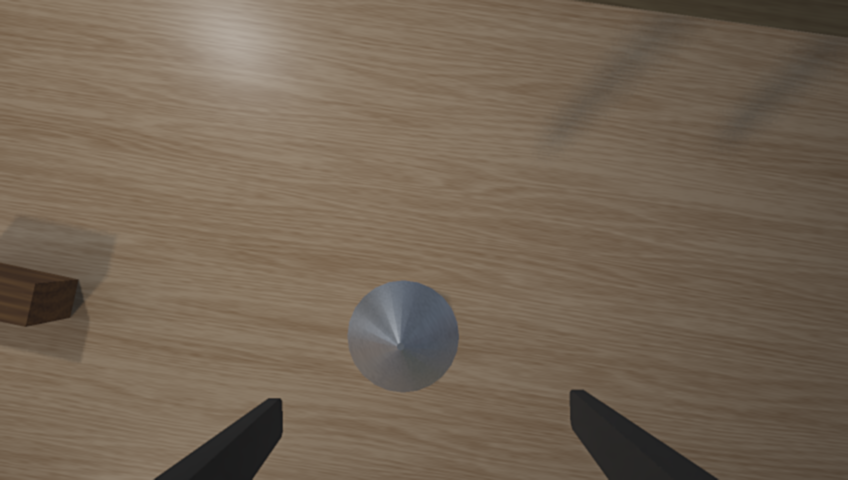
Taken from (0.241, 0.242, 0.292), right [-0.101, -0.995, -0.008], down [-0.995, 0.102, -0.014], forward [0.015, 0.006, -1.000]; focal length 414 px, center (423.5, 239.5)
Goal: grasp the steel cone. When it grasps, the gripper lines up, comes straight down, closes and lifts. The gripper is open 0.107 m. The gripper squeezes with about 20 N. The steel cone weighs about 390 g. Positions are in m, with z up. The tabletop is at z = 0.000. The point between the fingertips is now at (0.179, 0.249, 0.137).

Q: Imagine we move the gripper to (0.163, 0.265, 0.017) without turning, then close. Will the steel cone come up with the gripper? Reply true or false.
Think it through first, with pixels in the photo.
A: Open fingertips: (323, 369) and (485, 364)
Their height above the table: 0.017 m
Way in: clear.
The fingers overlap it by 0.007 m from their tips.
They meet a corner or a slope.
That's too steep for friction to hold.
Answer: false

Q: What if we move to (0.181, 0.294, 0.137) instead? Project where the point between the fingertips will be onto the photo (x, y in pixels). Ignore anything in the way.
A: (304, 419)

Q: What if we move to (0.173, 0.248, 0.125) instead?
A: (430, 415)
